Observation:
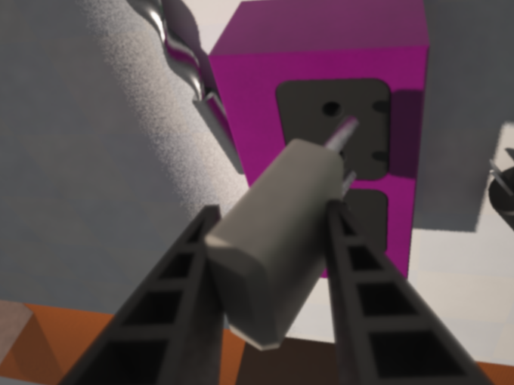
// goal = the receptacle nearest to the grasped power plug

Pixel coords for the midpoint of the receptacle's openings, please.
(334, 134)

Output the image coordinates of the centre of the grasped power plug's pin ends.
(350, 148)

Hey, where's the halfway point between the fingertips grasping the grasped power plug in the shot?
(274, 230)

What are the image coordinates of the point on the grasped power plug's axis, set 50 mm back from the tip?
(249, 289)

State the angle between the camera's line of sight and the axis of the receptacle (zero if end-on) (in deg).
42°

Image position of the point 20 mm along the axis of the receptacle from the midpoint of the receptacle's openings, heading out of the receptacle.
(328, 183)

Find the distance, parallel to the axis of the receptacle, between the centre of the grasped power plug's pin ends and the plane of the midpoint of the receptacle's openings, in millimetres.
8.8 mm

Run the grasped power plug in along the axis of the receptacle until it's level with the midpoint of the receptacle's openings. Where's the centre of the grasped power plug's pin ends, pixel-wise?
(352, 128)

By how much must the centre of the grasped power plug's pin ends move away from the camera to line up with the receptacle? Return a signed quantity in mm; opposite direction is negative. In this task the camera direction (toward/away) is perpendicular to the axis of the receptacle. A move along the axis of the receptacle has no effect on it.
3.3

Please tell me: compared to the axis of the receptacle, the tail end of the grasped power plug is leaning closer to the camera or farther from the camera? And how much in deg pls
Closer, 2°

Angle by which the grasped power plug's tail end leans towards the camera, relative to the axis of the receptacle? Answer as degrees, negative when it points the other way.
2

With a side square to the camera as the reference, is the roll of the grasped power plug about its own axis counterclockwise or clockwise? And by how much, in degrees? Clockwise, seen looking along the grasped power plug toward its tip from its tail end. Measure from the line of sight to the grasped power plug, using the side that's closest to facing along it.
Counterclockwise, 25°

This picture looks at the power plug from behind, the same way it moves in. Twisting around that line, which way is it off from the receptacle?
Clockwise.

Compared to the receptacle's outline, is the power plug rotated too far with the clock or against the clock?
with

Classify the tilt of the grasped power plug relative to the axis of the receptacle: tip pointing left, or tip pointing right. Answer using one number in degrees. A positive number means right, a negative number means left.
21

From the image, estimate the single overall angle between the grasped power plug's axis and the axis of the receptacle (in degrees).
21°
